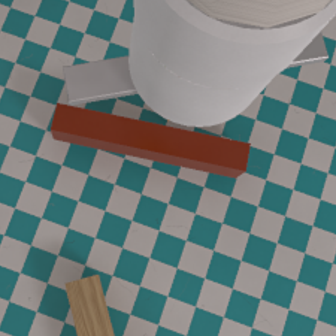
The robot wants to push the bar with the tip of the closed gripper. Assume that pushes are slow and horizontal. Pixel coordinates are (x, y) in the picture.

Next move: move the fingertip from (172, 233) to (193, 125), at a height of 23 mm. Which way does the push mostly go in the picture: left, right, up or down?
up

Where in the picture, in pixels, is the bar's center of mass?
(148, 141)

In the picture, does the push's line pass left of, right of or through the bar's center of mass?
Right of it

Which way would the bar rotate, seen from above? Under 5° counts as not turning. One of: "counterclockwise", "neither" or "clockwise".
counterclockwise
